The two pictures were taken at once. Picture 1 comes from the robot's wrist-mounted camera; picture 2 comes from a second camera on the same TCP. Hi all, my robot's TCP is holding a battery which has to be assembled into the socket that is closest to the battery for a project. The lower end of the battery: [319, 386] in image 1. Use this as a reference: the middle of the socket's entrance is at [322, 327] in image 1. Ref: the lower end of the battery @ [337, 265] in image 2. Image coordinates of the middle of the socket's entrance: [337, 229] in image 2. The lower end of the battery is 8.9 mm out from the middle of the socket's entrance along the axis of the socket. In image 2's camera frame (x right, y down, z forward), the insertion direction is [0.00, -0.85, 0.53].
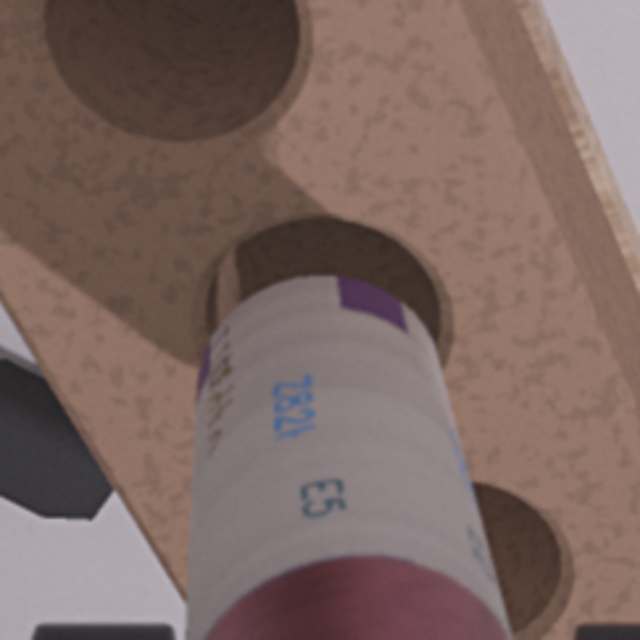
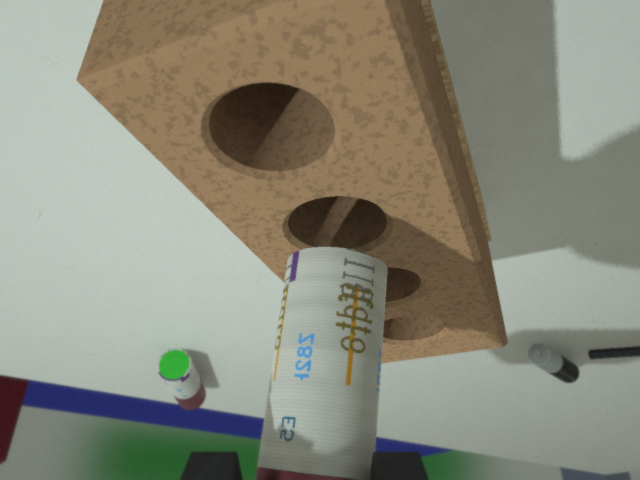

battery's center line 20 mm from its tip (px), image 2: [327, 360]
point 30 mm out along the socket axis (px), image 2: [340, 362]
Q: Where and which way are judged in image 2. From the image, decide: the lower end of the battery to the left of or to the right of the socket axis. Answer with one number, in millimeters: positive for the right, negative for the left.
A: 0
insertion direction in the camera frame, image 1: [0.00, -0.39, 0.92]
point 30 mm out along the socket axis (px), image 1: [298, 565]
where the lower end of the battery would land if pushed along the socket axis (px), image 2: [336, 229]
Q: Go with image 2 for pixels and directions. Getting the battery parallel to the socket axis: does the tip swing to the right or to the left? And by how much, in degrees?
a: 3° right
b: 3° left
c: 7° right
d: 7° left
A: d
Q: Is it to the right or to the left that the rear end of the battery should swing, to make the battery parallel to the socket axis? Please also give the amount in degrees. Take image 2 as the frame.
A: 7° right
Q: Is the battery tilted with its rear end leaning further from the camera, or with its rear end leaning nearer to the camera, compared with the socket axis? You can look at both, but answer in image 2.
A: further
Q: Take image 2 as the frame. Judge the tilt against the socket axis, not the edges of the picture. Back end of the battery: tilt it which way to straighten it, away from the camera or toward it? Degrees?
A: Toward the camera, 8°
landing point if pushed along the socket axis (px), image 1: [325, 326]
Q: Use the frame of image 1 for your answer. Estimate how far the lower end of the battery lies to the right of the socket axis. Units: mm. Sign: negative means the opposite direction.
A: 0
